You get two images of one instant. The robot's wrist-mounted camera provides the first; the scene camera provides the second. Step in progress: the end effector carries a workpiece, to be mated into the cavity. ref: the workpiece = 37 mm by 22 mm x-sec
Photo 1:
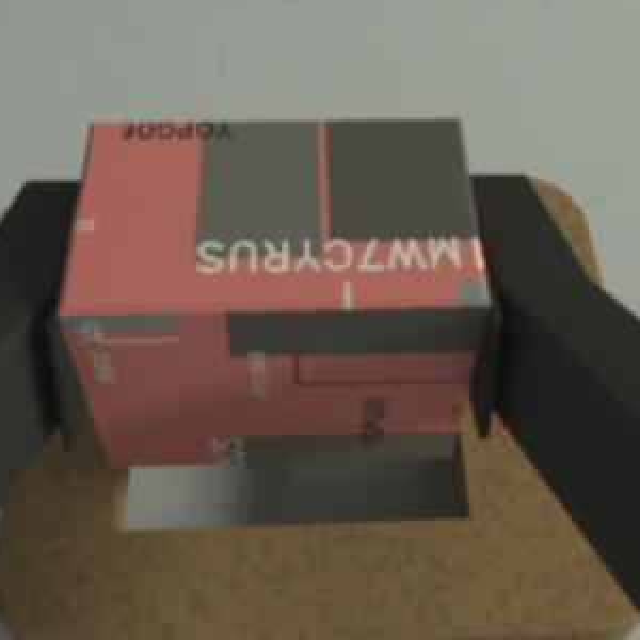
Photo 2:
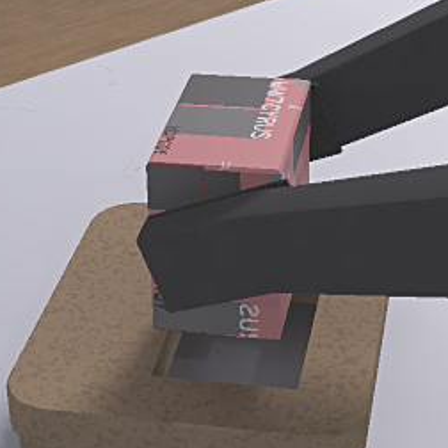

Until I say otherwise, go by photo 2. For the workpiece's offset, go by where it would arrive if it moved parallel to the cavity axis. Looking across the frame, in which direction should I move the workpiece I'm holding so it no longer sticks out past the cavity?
To the right.
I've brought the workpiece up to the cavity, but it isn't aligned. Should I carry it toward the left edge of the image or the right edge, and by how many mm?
The right edge, 1 mm
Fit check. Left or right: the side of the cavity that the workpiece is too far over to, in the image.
Left
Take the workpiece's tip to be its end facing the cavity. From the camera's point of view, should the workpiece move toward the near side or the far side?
Toward the far side.
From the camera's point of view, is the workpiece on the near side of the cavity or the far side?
The near side.
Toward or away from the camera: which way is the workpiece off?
Toward the camera
